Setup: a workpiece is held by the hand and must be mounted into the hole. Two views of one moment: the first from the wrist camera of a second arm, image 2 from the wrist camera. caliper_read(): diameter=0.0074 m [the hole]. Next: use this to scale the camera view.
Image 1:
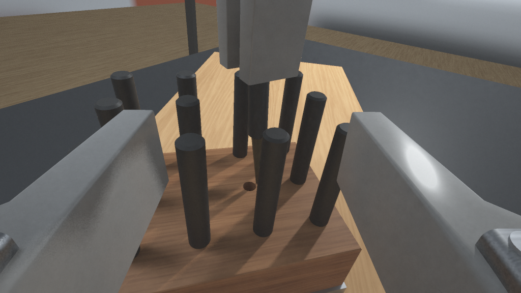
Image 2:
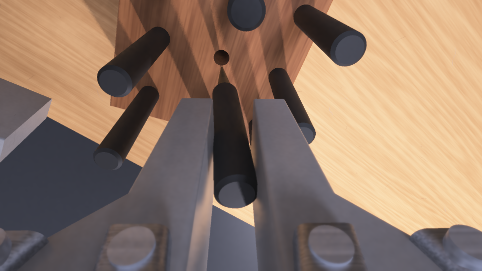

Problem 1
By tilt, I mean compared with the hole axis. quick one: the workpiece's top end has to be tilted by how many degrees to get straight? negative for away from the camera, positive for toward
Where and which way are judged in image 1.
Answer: +3°
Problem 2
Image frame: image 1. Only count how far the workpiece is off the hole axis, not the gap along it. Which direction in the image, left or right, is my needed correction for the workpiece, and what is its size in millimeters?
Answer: Left, 4.0 mm
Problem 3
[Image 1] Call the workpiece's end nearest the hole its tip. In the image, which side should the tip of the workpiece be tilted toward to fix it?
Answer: Left
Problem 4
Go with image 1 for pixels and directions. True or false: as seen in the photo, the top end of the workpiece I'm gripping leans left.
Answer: True
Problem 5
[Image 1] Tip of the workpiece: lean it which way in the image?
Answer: Left
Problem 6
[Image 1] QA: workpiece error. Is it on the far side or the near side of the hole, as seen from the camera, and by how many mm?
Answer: Far side, 2.9 mm
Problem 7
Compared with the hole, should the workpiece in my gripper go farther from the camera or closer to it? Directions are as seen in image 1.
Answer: It should go closer to the camera.
